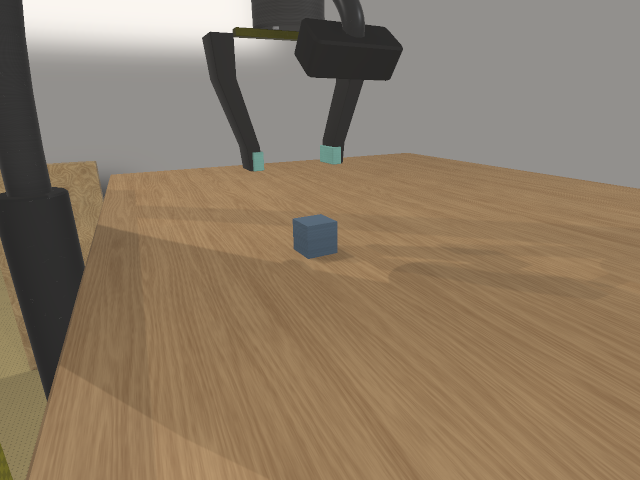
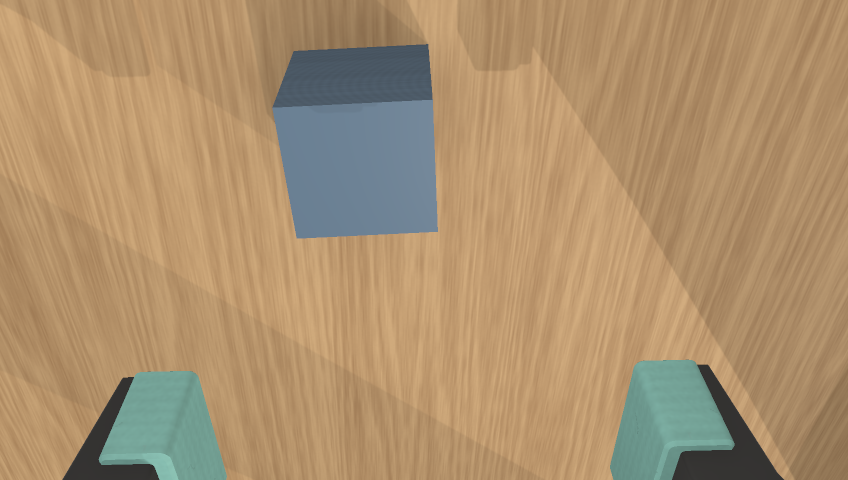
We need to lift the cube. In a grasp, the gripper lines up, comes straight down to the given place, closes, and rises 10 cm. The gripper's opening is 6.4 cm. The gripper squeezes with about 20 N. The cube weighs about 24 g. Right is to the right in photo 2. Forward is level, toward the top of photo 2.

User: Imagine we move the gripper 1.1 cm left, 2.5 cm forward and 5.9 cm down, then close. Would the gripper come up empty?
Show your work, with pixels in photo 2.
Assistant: Open fingertips: [206, 117] and [516, 111]
Their height above the table: 1.8 cm
Way in: clear.
The fingers overlap it by 1.2 cm from their tips.
Width at the pads: 3.0 cm
Once gripped, the pads press on it head-on.
Weight: about 24 g
Center of mass: [364, 139], 0.8 cm horizontally from the middle of where it's gripped
The pads can hold that.
Answer: No
